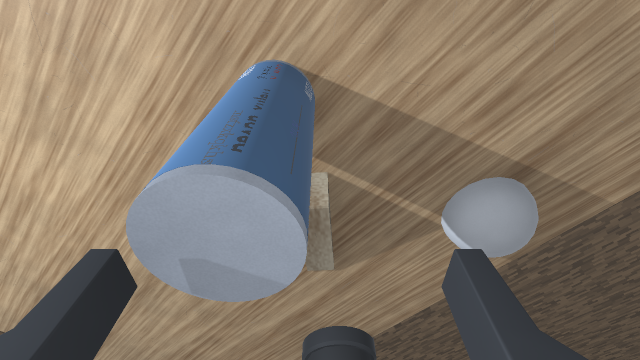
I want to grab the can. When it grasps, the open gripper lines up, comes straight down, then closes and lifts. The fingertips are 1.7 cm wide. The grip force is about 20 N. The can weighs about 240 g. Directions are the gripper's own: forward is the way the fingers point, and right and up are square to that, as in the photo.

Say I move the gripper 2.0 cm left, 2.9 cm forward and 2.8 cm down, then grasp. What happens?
A finger catches its edge, and pushes it aside.

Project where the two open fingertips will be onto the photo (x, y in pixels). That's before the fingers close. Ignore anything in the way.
(140, 257) and (359, 257)

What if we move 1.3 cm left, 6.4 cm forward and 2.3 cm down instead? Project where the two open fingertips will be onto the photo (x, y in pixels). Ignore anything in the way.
(186, 200) and (367, 200)

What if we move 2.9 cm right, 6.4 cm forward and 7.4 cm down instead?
(276, 265) and (430, 266)
